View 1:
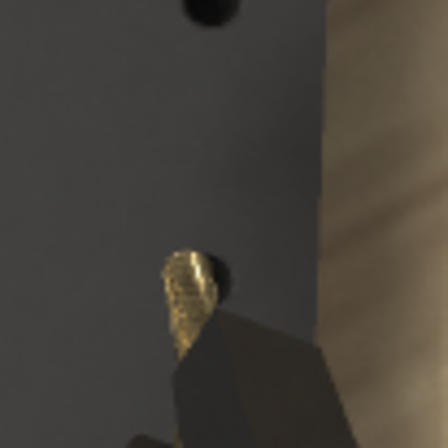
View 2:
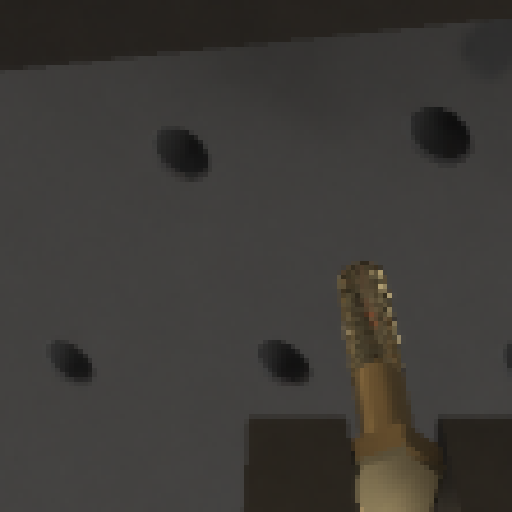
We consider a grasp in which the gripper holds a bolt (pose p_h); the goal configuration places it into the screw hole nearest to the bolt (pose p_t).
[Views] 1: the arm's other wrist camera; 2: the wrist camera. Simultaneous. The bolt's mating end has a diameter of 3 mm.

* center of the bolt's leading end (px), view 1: (186, 268)
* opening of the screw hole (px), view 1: (203, 282)
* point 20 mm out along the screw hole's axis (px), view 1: (246, 313)
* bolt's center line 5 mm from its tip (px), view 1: (194, 314)
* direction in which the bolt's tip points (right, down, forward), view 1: [-0.01, -0.53, 0.85]
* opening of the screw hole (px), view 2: (438, 135)
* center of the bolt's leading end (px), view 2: (361, 281)
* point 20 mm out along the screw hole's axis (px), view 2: (310, 357)
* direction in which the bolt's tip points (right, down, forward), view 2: [-0.01, -0.53, 0.85]
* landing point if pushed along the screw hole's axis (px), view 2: (425, 169)
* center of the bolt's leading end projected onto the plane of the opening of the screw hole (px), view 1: (168, 256)
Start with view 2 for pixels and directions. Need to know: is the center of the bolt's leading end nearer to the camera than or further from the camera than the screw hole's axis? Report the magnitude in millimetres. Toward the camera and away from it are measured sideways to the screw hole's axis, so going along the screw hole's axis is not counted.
further, 3 mm
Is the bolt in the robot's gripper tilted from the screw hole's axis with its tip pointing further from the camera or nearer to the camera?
further
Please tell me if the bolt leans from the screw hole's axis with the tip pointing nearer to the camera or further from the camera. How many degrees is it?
further, 21 deg
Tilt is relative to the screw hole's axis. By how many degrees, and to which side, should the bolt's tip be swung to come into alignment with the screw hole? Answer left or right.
21 degrees, right
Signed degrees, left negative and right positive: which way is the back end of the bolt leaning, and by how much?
+21°
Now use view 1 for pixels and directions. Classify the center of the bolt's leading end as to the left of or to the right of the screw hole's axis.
left
